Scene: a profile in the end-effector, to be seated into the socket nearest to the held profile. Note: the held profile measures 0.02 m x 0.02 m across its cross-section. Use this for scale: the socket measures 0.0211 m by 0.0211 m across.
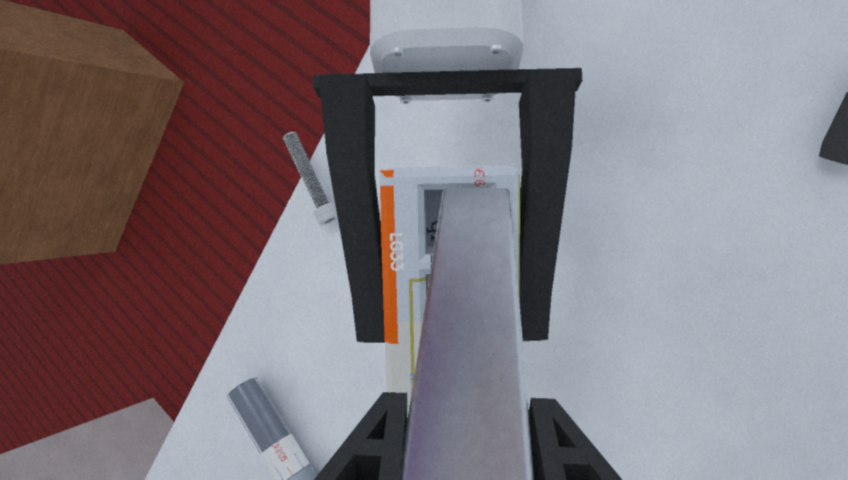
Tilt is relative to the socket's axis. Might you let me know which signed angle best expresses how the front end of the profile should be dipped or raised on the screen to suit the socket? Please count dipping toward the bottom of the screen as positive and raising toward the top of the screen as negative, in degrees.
+21°
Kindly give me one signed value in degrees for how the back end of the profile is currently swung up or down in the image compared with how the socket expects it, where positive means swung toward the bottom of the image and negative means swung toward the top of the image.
+21°
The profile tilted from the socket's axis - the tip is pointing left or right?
right
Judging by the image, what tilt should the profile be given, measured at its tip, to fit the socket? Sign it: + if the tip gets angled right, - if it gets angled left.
-4°
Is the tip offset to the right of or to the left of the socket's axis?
right
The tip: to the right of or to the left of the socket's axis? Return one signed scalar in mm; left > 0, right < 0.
-5.4
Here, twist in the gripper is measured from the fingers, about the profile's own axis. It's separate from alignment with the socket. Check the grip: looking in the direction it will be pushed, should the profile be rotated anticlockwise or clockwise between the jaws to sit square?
It should be rotated clockwise between the jaws.
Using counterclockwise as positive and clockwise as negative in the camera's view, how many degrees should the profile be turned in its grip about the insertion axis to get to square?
-3°
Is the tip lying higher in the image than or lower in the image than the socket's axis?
higher
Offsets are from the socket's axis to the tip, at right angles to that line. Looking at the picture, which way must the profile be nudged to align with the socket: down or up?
Down
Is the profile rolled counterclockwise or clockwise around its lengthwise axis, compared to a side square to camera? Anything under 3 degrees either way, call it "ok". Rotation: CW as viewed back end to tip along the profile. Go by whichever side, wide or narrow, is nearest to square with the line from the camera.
ok
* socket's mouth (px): [457, 222]
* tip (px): [475, 218]
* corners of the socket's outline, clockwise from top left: [423, 190], [490, 188], [490, 254], [424, 255]
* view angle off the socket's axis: 7 degrees
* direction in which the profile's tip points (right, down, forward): [0.09, -0.49, 0.87]
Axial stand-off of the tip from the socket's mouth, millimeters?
Can't tell exactly from nearly end-on: probably 3 to 23 mm. A look from the side would settle it.
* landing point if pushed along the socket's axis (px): [474, 215]
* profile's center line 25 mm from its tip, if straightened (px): [481, 228]
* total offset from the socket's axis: 5.9 mm
